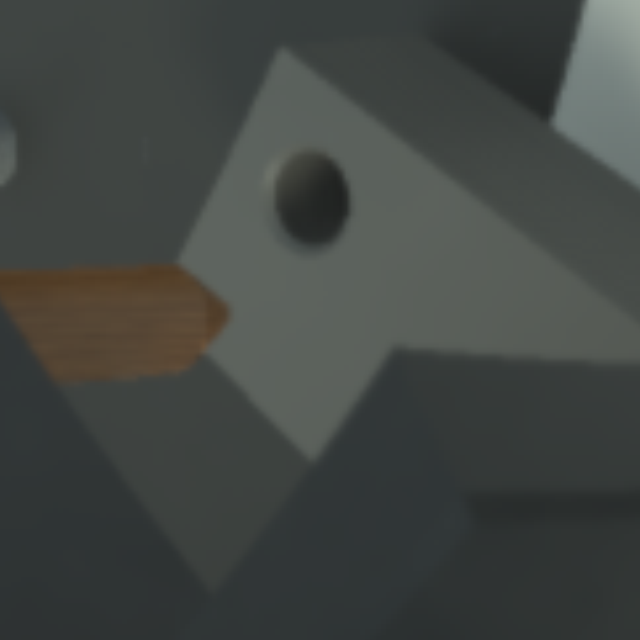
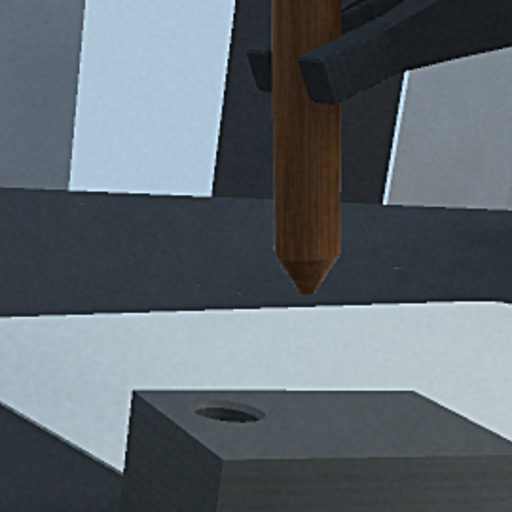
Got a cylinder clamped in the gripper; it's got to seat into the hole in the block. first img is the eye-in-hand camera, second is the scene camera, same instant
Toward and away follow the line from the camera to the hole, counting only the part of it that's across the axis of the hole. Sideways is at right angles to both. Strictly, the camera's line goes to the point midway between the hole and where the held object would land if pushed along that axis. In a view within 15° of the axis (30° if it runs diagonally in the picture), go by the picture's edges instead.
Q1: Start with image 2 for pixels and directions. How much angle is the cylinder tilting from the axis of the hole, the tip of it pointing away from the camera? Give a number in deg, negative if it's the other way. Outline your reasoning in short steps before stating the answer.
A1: If it were straight, the cylinder would be seen about 80° from end-on
It's seen about 77° from end-on
Its tail end leans 80 - 77 = 3° closer to the camera, so its tip points farther from the camera
So: 3
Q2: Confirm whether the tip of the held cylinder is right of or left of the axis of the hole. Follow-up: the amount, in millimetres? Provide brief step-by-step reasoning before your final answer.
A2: Tip at x=307, y=292, hole at x=226, y=411
Gap along the axis ≈ 25.2 mm
Pushed straight in, it lands at x=288, y=416
Its miss has a component of 62.1 px right
Scale that way ≈ 4.97 px/mm
Offset = 62.1 / 4.97 = 12.5 mm
So: Right, 12.5 mm
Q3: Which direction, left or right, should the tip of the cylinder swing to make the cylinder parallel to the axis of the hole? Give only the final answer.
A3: Left
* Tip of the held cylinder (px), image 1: x=223, y=313
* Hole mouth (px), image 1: x=305, y=199
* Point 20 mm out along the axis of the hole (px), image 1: x=202, y=222
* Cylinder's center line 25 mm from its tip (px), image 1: x=40, y=327
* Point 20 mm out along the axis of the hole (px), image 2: x=240, y=313
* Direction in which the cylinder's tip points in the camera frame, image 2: [0.07, 0.92, 0.39]
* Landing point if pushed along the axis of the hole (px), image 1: x=353, y=274
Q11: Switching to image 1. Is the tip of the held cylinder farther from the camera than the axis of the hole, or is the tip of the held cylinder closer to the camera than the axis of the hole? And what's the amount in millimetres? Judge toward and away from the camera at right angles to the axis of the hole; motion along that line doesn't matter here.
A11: Closer, 5.2 mm
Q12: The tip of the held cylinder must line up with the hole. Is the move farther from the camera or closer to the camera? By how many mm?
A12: Farther, 5.2 mm
